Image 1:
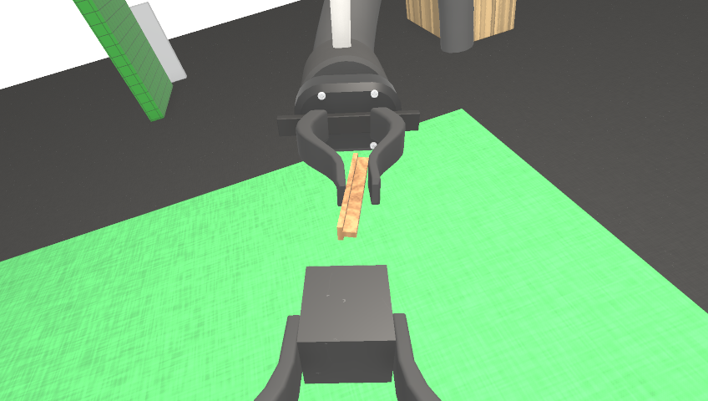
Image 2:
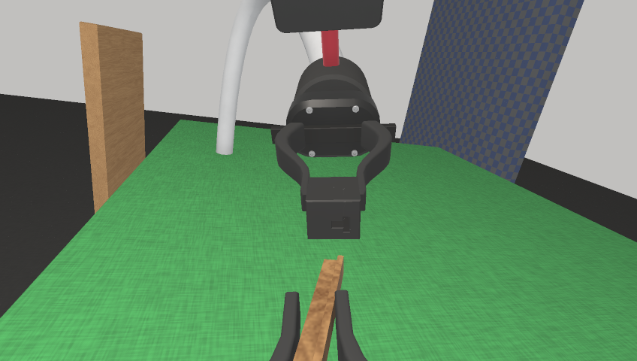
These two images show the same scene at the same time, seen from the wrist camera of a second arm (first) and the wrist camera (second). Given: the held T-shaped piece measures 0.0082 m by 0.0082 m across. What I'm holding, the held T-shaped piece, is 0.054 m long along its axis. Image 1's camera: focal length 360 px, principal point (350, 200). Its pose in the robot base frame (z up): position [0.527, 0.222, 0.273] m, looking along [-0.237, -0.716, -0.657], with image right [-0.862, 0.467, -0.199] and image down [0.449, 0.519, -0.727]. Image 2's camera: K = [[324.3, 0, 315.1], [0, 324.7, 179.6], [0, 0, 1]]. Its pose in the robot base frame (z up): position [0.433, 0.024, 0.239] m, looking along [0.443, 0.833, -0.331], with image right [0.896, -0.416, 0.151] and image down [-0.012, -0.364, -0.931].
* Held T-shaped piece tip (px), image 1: (346, 234)
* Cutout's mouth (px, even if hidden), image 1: (337, 290)
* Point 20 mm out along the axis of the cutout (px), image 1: (338, 250)
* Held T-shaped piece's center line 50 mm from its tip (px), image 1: (360, 164)
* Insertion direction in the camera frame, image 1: [0.01, 0.60, -0.80]
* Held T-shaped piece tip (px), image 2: (334, 263)
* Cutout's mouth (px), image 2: (340, 224)
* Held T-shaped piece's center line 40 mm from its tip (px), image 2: (315, 337)
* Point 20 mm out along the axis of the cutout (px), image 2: (341, 249)
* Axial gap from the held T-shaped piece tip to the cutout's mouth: 30 mm
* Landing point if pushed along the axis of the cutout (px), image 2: (333, 224)
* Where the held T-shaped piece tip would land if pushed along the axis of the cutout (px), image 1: (346, 290)
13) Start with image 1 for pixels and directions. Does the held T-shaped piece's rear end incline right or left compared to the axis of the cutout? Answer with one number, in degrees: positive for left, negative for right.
-8
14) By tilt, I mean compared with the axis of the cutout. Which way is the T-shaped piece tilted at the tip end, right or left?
Left
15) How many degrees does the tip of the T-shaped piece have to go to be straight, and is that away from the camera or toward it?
6°, toward the camera
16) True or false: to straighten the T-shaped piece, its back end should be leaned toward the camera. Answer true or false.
false
